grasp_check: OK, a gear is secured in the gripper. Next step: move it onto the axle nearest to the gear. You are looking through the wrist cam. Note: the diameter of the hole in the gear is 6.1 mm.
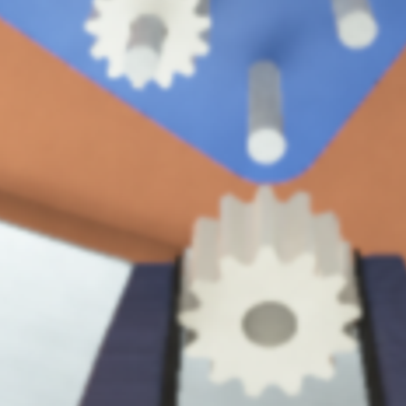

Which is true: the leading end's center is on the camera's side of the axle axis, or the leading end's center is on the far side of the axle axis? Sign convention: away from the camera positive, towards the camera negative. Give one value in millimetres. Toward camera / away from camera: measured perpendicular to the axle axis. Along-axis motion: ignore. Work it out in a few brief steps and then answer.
Leading end at [267, 259], axle at [266, 146]
Gap along the axis ≈ 42.2 mm
Pushed straight on, it lands at [263, 122]
Its miss has a component of 23.5 px towards the camera
Scale that way ≈ 6.1 px/mm
Offset = 23.5 / 6.1 = 3.9 mm
=> -3.9
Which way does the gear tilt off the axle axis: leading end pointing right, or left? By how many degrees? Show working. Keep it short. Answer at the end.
Leading end at [267, 259]
10 mm back along its center line: [269, 301]
If it were straight, that would be at [269, 301]
The difference has a component of 0.0 px right
At about 9.0 px/mm, that's 0.0 / 9.0 = 0.0 mm
Its tail end leans asin(0.0 / 10) = 0° that way
=> 0°
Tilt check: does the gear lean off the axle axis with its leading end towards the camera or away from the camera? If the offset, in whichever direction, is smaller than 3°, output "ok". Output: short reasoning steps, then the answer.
Leading end at [267, 259]
10 mm back along its center line: [269, 301]
If it were straight, that would be at [269, 301]
The difference has a component of 0.0 px towards the camera
At about 7.52 px/mm, that's 0.0 / 7.52 = 0.0 mm
Its tail end leans asin(0.0 / 10) = 0° that way
=> ok
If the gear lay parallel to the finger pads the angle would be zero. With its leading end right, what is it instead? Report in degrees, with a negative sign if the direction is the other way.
0
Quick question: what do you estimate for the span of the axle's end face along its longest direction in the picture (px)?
37
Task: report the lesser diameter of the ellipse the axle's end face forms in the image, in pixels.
33
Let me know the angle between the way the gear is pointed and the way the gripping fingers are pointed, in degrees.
0
